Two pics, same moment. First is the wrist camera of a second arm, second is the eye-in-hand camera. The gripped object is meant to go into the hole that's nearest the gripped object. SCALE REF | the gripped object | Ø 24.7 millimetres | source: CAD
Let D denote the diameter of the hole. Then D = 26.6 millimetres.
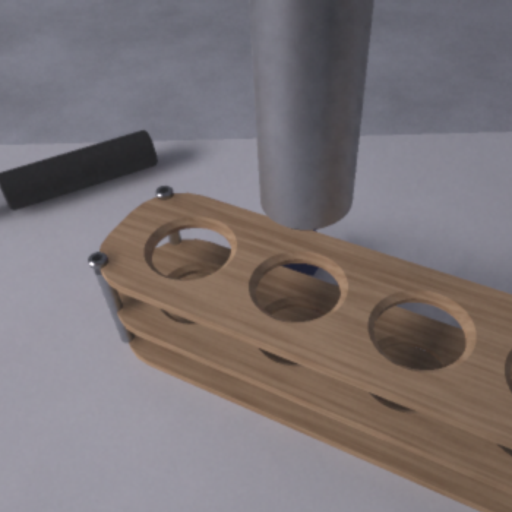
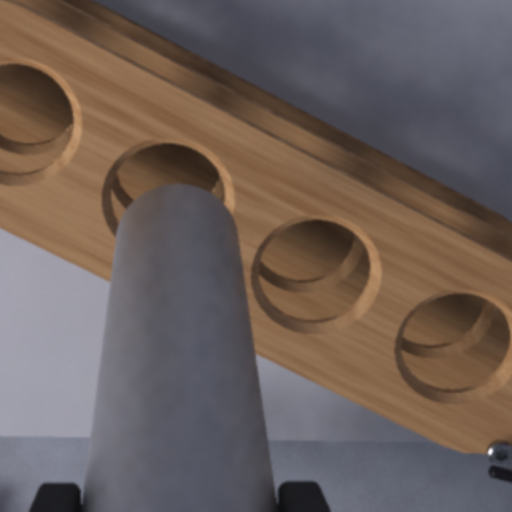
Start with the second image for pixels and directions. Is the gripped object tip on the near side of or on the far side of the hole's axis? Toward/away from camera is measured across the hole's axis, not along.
near side
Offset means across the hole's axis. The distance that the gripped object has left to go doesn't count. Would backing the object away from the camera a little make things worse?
No
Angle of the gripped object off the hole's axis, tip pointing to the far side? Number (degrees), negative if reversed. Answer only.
0
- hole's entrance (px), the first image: [298, 285]
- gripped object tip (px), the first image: [306, 204]
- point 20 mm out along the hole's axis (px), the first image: [298, 234]
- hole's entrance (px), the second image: [168, 200]
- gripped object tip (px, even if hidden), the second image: [177, 237]
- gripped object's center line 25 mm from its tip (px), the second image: [177, 293]
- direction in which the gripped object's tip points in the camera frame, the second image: [0.00, -0.25, 0.97]
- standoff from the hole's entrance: 28 mm
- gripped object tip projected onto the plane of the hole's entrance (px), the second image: [177, 187]
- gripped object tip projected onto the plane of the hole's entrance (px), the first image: [304, 277]
